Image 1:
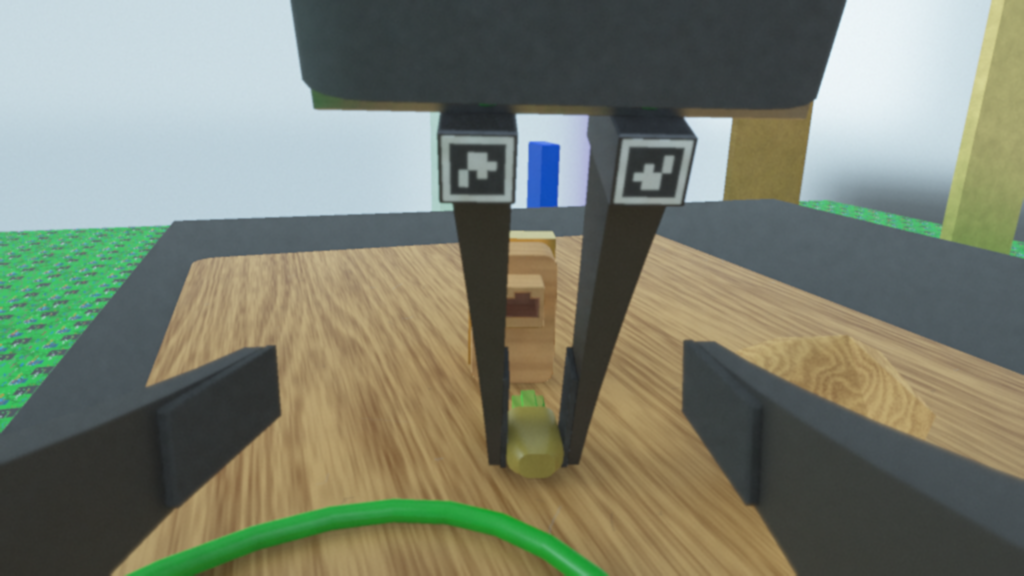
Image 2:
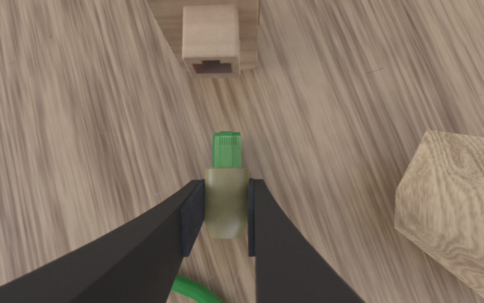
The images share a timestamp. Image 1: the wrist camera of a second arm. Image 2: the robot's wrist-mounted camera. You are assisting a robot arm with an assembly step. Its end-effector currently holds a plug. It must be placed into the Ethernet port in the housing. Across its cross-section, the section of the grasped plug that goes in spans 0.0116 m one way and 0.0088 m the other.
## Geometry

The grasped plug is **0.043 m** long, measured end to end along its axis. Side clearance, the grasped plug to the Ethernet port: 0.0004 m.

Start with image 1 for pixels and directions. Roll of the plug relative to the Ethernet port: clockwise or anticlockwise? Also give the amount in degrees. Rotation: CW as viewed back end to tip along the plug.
0 degrees
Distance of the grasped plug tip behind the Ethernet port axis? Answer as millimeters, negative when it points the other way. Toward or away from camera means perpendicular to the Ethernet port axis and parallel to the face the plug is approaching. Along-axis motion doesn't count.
32.8
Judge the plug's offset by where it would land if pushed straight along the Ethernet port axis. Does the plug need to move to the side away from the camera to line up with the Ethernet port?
No
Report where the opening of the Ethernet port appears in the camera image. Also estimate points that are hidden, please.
[522, 307]
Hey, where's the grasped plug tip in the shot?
[527, 403]
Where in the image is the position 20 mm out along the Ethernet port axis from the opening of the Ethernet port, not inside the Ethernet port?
[525, 325]
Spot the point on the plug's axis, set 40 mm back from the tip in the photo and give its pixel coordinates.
[536, 461]
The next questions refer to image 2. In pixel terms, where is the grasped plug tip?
[227, 134]
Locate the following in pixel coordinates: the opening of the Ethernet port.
[212, 68]
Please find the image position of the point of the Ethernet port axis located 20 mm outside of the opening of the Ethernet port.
[212, 127]
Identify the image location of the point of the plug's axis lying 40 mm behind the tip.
[227, 230]
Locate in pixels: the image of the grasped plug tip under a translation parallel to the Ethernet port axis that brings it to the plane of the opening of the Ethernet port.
[227, 101]
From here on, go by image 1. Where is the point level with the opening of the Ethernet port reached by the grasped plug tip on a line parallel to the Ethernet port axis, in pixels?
[524, 386]
